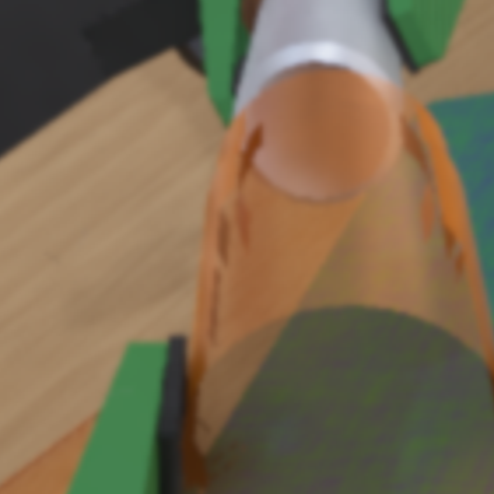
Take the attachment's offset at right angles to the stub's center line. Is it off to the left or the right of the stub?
right

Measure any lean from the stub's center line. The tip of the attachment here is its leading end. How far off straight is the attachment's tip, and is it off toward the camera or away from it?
5°, toward the camera

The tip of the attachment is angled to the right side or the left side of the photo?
It is angled to the left side.
